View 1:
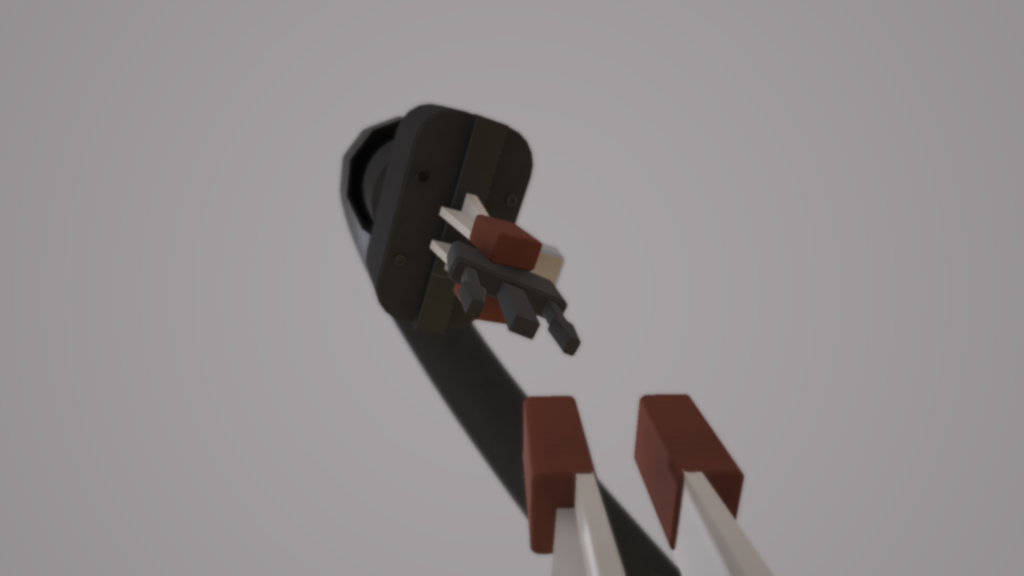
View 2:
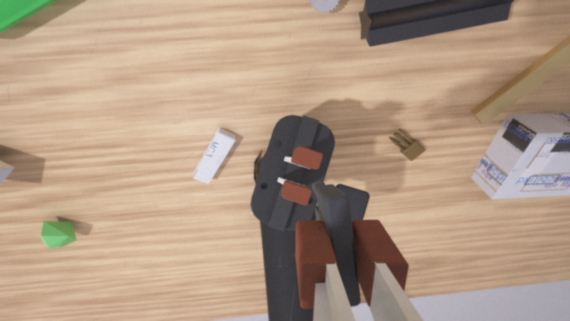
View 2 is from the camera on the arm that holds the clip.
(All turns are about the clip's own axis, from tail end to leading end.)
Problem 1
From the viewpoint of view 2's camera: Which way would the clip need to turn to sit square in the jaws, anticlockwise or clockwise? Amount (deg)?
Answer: Clockwise, 7.4 deg
